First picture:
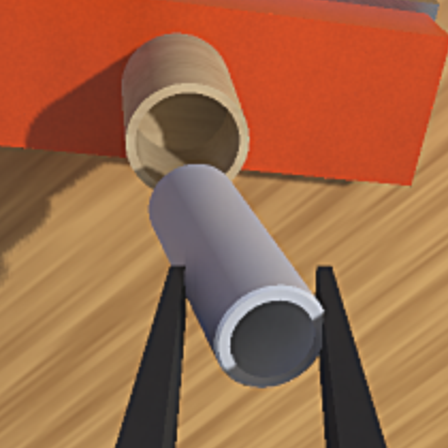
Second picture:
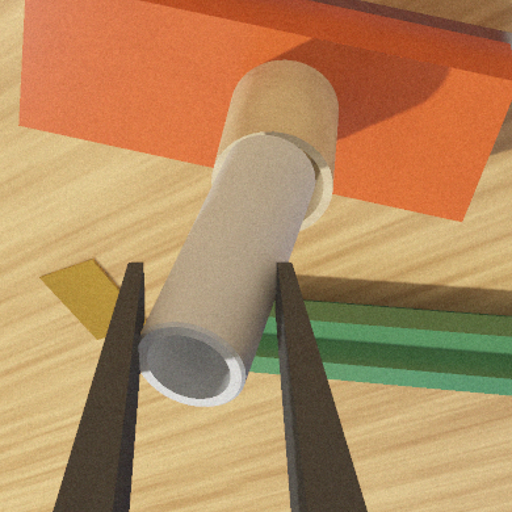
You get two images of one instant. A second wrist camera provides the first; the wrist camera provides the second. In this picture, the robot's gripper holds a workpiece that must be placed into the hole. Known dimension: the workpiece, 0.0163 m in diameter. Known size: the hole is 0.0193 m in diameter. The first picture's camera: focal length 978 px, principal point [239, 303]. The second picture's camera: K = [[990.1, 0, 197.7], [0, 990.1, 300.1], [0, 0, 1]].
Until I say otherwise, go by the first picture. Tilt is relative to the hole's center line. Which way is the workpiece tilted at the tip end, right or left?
Left

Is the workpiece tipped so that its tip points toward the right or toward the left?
Its tip points toward the left.

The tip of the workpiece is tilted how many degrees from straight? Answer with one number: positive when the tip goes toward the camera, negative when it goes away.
-2.1°

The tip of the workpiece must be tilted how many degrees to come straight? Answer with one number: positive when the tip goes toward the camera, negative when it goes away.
+2.1°

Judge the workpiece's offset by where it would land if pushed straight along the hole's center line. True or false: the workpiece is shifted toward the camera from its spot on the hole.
False

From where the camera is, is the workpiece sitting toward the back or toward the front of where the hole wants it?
back
